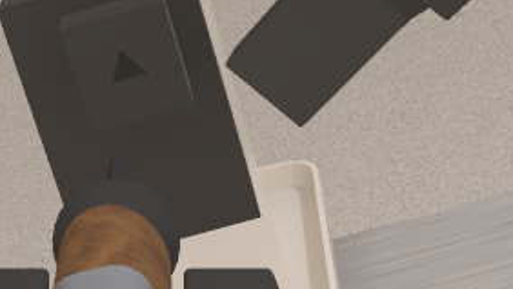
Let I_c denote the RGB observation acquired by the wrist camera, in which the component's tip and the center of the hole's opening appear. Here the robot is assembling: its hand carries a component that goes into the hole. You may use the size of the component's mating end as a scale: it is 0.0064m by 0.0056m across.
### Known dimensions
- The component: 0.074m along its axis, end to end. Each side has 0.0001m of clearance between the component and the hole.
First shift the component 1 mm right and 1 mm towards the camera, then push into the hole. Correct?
Yes. It's already straight, so go ahead.

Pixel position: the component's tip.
(119, 174)

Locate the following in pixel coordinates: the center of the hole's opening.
(126, 69)

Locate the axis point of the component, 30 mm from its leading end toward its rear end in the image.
(114, 269)

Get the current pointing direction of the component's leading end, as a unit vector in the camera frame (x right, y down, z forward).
[0.00, -0.23, 0.97]

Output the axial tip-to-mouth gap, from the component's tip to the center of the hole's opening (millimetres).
47 mm

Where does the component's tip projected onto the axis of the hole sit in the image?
(125, 168)

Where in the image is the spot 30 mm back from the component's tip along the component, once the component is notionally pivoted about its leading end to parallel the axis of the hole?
(116, 277)

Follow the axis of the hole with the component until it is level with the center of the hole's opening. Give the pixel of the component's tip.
(122, 73)
